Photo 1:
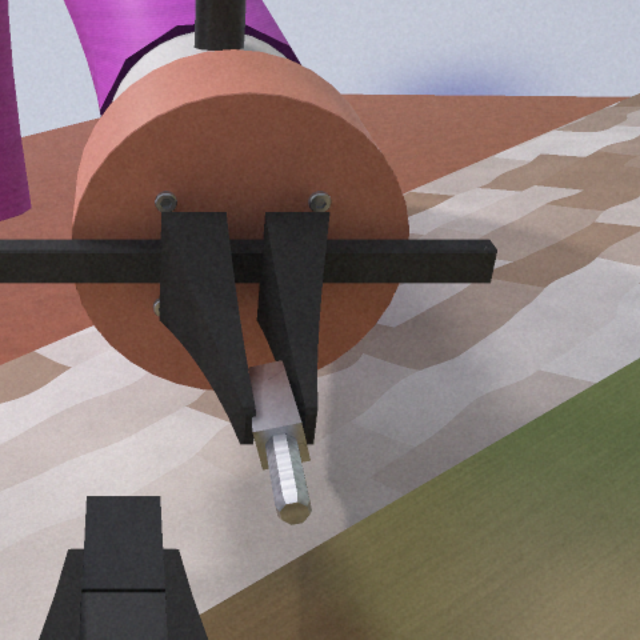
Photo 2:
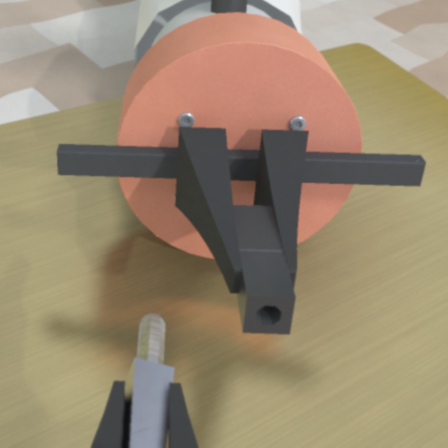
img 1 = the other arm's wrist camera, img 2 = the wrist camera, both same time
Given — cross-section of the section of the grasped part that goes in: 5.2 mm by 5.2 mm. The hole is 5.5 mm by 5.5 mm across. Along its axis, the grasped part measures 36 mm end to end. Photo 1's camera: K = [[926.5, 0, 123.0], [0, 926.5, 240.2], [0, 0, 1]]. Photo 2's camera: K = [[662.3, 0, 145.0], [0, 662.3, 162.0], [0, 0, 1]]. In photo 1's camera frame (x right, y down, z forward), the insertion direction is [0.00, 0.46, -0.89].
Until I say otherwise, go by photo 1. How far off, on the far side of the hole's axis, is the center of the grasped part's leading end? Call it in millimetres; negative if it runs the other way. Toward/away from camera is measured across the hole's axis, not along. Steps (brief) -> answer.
Photo 1: tip at [294, 513], hole at [123, 523]
Photo 2: tip at [152, 320], hole at [268, 315]
Let g be the gap along the axis, d the offset away from photo 1's camera, and s the offset to the right in photo 1
s ≈ 25.4 mm
In photo 1 it looks 1.4 mm out along the axis: 0.7 g - 0.71 d + 0.09 s = 1.4
In photo 2 it looks -3.1 mm out along the axis: 0.66 g + 0.69 d - 0.29 s = -3.1
Solving: g = 2.5 mm, d = 3.8 mm
Answer: 3.8
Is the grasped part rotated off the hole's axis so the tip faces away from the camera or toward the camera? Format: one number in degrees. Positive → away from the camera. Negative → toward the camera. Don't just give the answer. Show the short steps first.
Tip at [294, 513]
30 mm back along its center line: [272, 396]
If it were straight, that would be at [267, 391]
The difference has a component of 4.8 px away from the camera
At about 4.51 px/mm, that's 4.8 / 4.51 = 1.1 mm
Its rear end leans asin(1.1 / 30) = 2° that way, so its tip points toward the camera
Answer: -2
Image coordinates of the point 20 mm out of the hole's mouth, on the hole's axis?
[123, 435]
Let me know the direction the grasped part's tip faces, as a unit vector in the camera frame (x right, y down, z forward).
[-0.03, 0.43, -0.90]
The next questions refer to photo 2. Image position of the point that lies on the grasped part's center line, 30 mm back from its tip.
[144, 437]
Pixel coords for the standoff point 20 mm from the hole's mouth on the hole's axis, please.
[282, 384]
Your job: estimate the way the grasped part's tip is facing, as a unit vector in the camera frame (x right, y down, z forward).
[0.06, -0.49, 0.87]
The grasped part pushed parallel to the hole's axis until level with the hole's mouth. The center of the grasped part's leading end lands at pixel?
[153, 313]
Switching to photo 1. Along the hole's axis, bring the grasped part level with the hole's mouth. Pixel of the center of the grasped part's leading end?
[297, 525]
